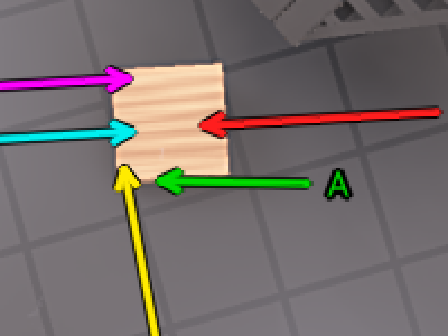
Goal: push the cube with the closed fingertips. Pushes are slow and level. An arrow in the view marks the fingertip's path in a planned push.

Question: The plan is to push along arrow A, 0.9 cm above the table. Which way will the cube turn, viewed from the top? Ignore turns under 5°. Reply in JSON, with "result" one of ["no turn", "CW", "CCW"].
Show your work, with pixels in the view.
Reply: The push goes from [307, 183] to [160, 180].
In the view, it goes mostly left.
The center of mass is at [167, 127].
The push's line passes below the center of mass.
Pushing left, below the center of mass, turns it clockwise.
Answer: {"result": "CW"}
